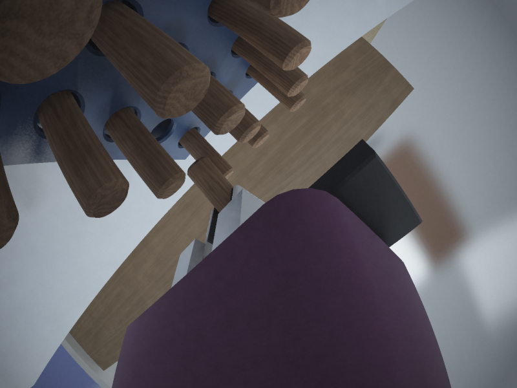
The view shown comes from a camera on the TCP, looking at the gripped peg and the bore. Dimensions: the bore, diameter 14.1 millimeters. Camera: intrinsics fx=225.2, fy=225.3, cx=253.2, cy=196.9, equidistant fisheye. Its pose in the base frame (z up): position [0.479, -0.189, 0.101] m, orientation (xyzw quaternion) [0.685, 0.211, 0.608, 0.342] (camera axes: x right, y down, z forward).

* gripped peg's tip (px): [195, 163]
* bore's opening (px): [162, 132]
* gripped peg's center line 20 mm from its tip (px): [225, 198]
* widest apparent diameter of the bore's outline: 31 px
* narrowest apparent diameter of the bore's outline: 15 px

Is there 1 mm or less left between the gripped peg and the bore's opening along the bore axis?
no
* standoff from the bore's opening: 22 mm
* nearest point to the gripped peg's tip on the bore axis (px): [192, 165]
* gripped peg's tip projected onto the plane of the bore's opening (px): [166, 131]

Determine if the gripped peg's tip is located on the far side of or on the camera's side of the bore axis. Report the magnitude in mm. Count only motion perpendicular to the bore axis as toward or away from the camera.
far side, 2 mm

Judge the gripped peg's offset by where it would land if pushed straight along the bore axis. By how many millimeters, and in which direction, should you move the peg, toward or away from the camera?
2 mm toward the camera

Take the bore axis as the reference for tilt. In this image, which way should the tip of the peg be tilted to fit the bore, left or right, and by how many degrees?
Left, 2.2 degrees

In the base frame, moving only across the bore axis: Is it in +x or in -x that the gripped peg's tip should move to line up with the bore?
-x

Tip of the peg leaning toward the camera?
Yes

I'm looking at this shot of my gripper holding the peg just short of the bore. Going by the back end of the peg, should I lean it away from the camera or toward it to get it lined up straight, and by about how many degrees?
Toward the camera, 4.1°

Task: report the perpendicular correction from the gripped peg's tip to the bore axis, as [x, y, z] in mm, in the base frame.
[-2.7, -0.7, 0.0]

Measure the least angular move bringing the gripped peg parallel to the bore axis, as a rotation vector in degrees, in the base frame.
[-3, -3, 0]
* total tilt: 4.6 degrees
